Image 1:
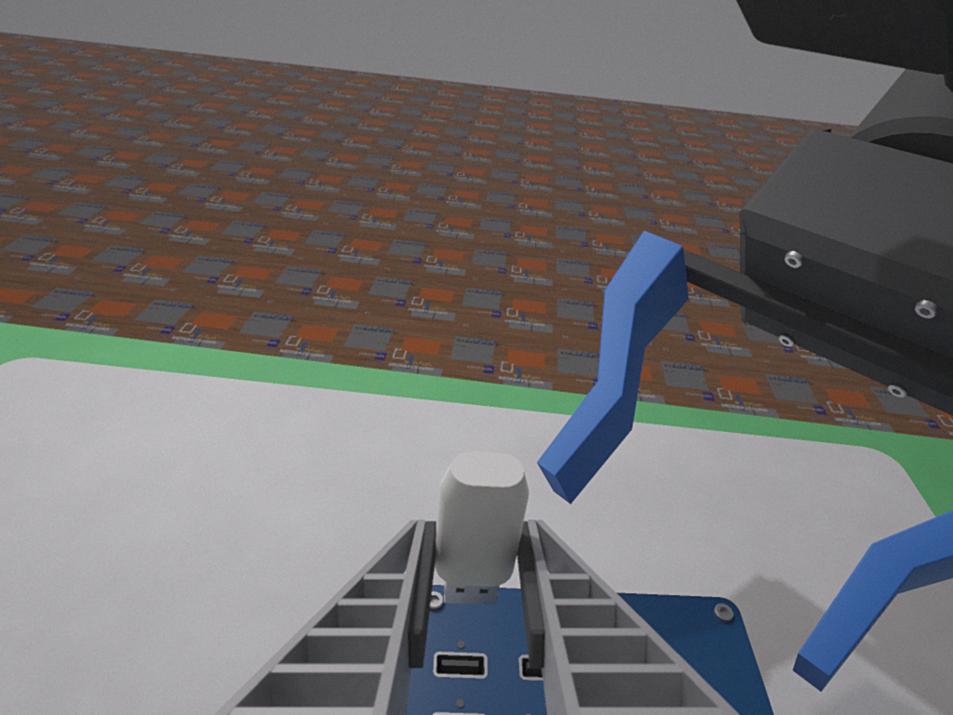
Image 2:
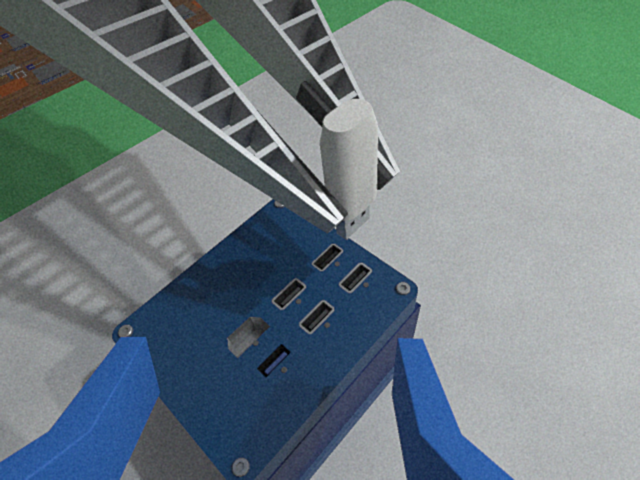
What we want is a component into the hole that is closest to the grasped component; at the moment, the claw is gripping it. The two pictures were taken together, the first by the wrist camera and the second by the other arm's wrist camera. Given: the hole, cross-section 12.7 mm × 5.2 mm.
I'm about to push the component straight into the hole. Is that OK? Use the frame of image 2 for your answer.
Yes. It's lined up and straight, so push it straight in.
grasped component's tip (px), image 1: (470, 595)
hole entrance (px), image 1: (460, 664)
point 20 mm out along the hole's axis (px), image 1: (466, 625)
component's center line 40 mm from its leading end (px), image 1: (485, 483)
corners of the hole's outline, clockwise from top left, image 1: (436, 654), (484, 656), (484, 675), (435, 673)
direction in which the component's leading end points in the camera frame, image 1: [-0.08, 0.77, 0.64]
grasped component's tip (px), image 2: (353, 225)
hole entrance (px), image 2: (355, 277)
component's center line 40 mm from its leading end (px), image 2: (348, 128)
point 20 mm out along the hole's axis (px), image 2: (354, 249)
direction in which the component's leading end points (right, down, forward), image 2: [0.09, 0.57, 0.82]
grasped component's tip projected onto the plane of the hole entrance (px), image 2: (355, 277)
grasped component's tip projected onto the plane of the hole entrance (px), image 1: (460, 665)
